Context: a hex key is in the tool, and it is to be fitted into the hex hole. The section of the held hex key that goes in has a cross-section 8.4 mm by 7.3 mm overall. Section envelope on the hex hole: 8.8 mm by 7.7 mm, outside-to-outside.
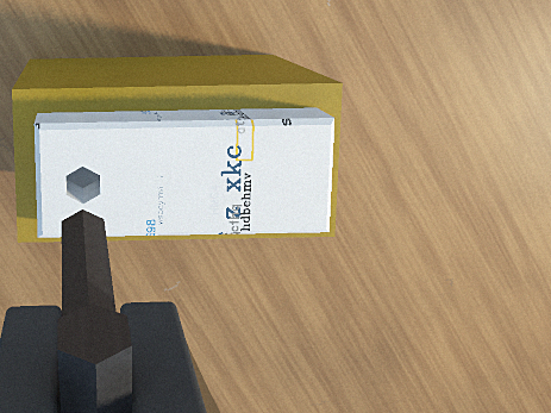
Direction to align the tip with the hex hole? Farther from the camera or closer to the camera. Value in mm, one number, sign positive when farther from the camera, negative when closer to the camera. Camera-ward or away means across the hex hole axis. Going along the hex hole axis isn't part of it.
3.2

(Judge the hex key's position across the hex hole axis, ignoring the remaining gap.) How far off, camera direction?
3.2 mm too close to the camera.

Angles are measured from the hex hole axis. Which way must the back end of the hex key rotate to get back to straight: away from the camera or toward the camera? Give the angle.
Toward the camera, 9°

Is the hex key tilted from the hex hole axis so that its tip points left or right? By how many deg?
left, 2°

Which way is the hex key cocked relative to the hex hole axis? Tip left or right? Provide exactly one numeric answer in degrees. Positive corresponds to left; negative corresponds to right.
2

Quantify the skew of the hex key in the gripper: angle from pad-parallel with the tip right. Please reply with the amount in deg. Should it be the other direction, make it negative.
-2
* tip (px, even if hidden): (83, 229)
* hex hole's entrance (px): (83, 185)
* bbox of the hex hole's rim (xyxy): [65, 167, 100, 202]
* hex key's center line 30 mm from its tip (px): (92, 366)
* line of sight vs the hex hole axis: 20°
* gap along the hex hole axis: 30.2 mm
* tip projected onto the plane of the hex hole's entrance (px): (82, 171)
